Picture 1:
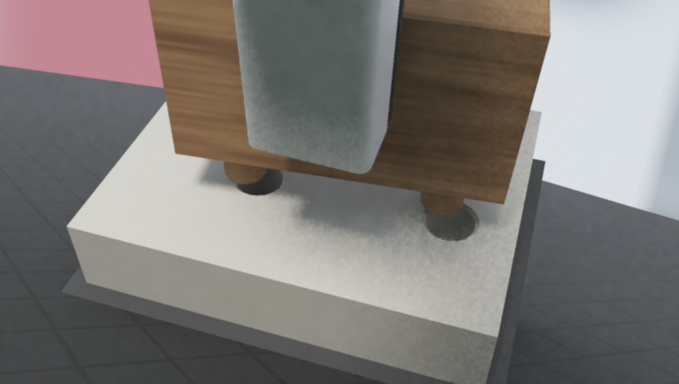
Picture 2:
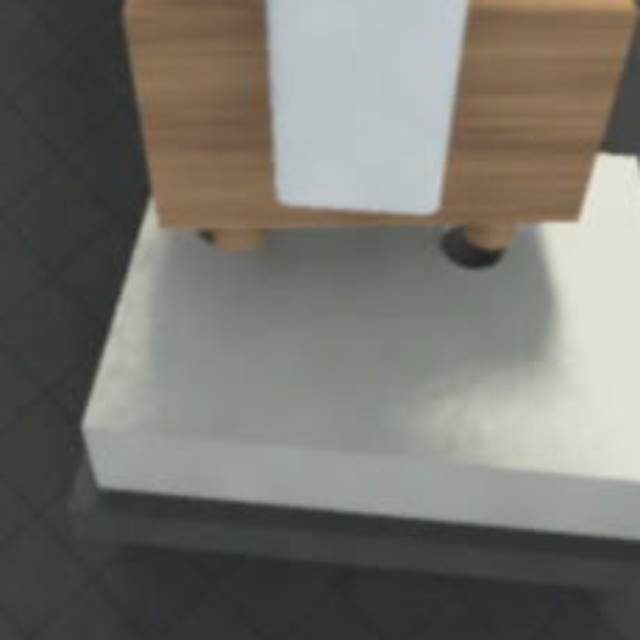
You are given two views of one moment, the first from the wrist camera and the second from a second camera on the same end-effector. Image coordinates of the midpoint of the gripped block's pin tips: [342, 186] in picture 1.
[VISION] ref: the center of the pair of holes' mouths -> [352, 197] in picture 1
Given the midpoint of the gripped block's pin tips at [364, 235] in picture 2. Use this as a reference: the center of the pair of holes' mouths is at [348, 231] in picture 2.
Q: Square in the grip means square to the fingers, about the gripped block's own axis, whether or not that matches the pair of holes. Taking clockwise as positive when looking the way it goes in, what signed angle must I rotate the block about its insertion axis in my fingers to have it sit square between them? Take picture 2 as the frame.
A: 7°
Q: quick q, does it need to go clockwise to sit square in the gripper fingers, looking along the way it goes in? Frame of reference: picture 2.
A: yes
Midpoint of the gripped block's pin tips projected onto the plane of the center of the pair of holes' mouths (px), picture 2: [364, 239]
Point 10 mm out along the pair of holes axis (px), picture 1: [353, 145]
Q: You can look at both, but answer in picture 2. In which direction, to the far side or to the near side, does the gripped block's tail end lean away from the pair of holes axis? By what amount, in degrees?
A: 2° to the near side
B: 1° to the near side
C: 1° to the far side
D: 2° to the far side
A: D
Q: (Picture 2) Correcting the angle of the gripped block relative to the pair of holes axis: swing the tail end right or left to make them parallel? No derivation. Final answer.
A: Right
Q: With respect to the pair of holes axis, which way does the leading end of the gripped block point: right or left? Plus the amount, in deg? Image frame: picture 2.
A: 2° right
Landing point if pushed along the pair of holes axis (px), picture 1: [342, 190]
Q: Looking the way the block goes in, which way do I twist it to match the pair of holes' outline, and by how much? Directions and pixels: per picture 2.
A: Clockwise, 7°
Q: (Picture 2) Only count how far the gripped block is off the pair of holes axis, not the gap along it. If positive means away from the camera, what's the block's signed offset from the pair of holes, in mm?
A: -1.0 mm
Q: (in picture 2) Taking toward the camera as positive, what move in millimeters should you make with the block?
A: -1.0 mm
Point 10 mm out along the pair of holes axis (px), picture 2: [354, 170]
